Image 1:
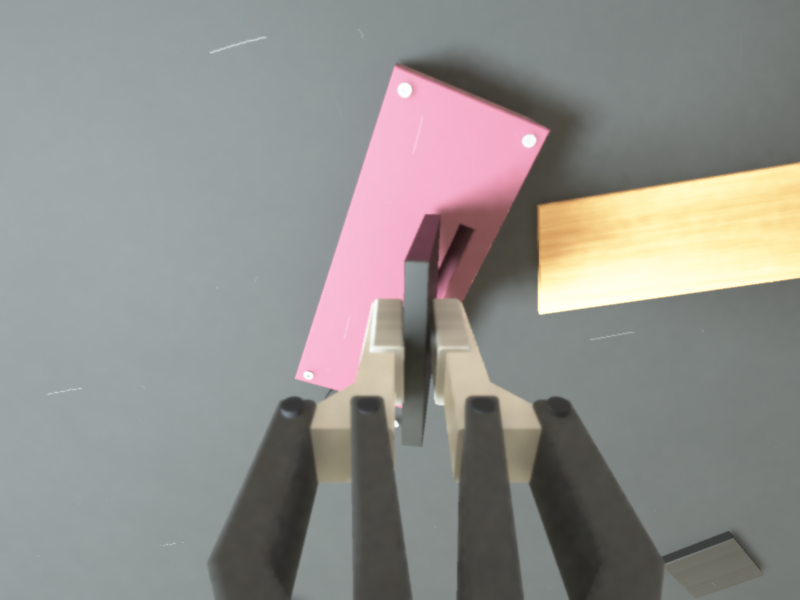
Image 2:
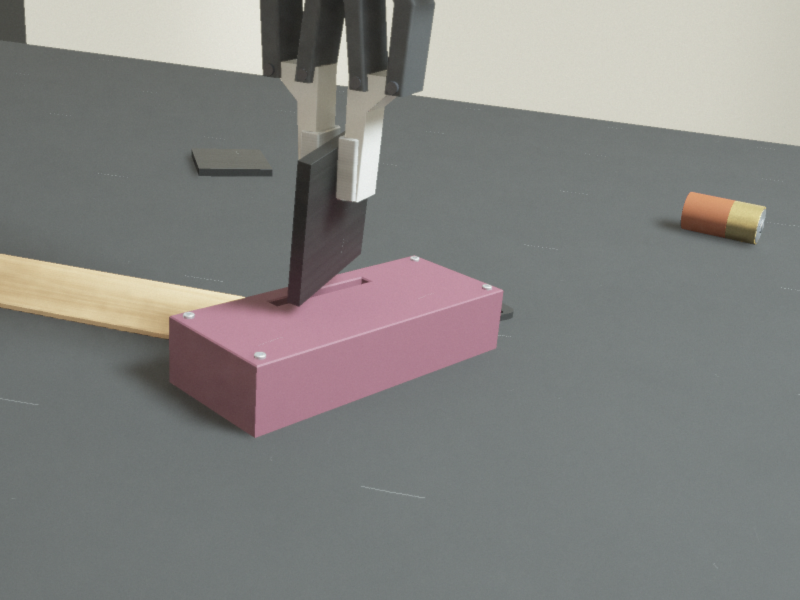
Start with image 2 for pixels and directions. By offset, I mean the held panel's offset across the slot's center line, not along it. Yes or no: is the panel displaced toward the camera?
Yes
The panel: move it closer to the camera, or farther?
Farther
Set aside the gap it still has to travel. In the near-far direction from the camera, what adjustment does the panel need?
Move it farther from the camera.
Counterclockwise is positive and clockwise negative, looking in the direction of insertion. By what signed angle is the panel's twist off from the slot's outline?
+20°
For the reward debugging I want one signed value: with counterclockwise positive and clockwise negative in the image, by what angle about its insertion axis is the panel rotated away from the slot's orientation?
20°
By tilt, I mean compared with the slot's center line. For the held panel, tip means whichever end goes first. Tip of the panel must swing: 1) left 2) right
2
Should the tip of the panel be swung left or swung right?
It should be swung right.
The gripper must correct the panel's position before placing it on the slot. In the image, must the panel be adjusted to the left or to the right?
To the left
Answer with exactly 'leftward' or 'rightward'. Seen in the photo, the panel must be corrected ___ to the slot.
leftward
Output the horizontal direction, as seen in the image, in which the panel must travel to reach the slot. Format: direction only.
left
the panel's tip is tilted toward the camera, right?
no
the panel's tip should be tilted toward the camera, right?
yes
